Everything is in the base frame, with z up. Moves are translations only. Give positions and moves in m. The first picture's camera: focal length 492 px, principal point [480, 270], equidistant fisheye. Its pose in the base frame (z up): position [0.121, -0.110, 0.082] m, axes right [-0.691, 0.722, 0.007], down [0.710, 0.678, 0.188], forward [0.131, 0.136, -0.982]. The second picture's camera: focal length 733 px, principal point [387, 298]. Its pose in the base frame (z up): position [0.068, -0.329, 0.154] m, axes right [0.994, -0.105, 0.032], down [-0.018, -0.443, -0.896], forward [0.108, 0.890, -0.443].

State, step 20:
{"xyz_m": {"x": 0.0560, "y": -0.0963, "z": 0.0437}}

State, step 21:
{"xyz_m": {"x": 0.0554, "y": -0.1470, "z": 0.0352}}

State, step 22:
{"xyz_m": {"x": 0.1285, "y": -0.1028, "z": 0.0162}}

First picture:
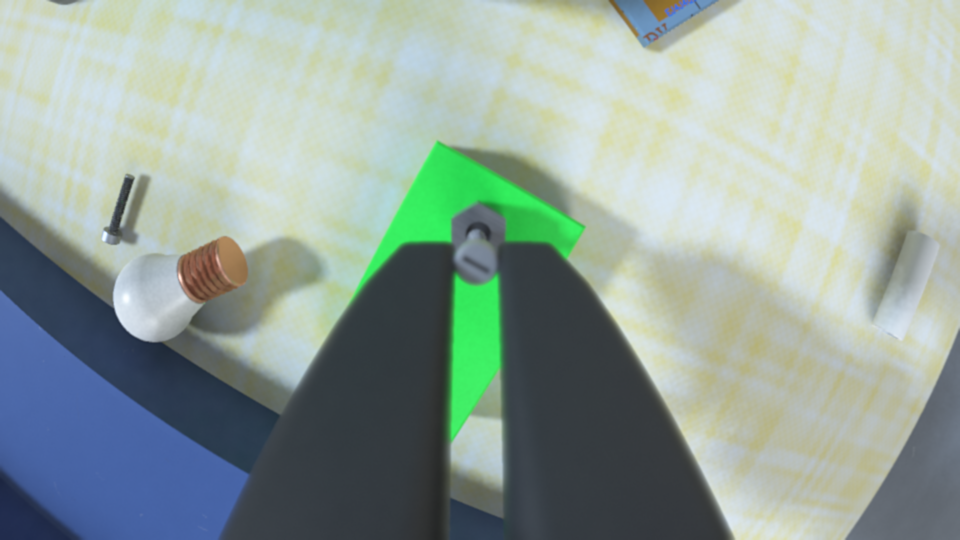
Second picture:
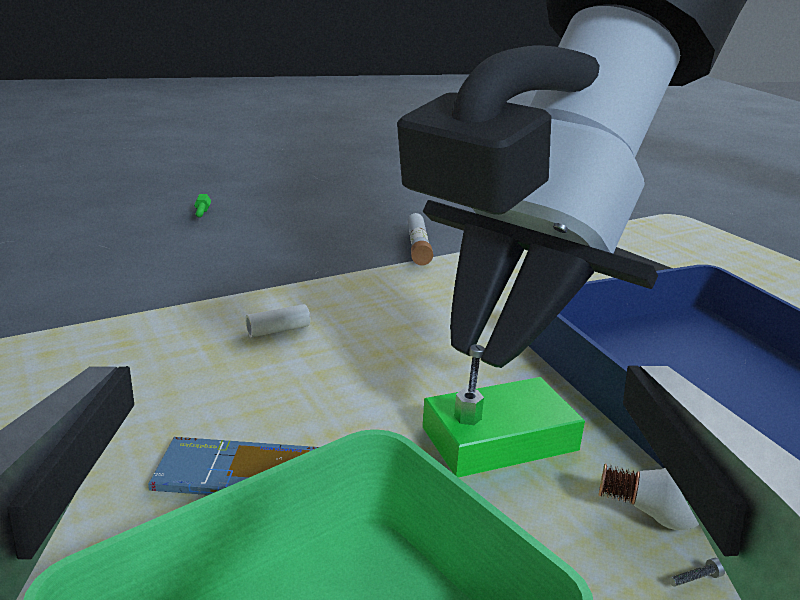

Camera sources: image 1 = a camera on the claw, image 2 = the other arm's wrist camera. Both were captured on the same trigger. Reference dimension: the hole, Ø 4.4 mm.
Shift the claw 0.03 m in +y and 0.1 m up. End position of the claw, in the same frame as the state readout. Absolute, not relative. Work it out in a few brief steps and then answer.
Now at {"x": 0.1285, "y": -0.1028, "z": 0.0162}
Move by {"x": 0.0000, "y": 0.0300, "z": 0.1000}
x: 0.1285 + 0.0000 = 0.1285
y: -0.1028 + 0.0300 = -0.0728
z: 0.0162 + 0.1000 = 0.1162
So: {"x": 0.1285, "y": -0.0728, "z": 0.1162}
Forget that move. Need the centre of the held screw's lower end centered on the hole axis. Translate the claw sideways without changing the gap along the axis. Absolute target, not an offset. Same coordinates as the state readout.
{"x": 0.1280, "y": -0.1028, "z": 0.0162}
